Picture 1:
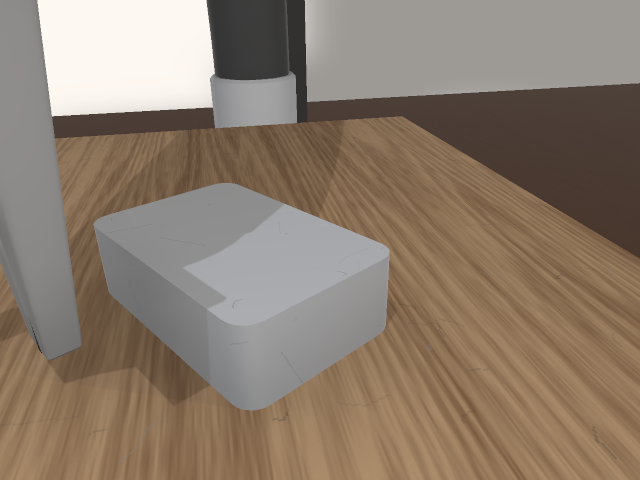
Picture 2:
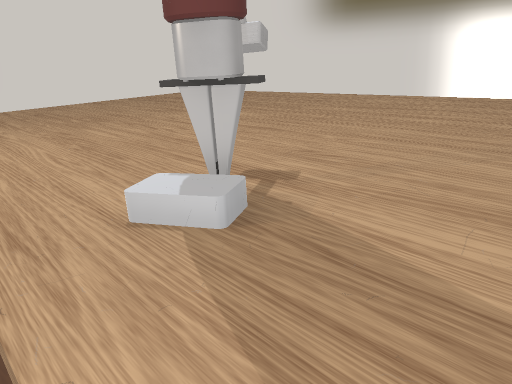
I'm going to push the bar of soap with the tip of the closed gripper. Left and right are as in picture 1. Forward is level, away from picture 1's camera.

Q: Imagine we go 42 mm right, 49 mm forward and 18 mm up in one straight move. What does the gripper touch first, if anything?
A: The bar of soap
